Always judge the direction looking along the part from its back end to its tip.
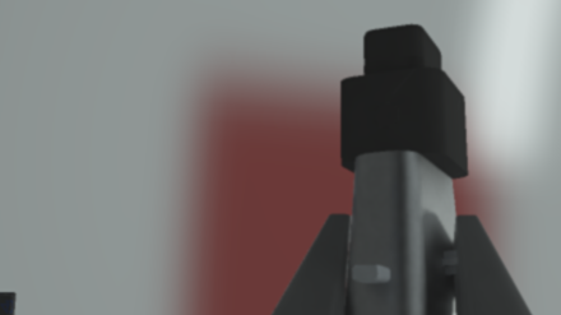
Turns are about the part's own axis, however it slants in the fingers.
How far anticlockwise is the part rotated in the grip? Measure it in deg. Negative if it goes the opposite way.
+18
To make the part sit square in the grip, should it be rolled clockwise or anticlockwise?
Clockwise
